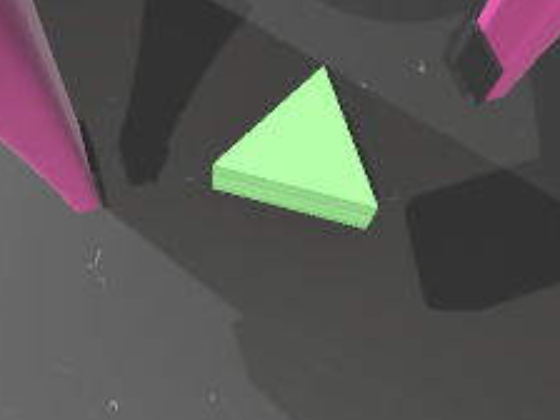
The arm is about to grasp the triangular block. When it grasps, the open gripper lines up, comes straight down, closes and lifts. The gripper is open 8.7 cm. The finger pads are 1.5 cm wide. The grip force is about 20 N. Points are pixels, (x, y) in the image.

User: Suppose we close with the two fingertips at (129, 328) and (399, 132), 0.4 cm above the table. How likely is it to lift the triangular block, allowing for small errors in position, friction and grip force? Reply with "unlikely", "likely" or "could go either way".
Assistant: could go either way
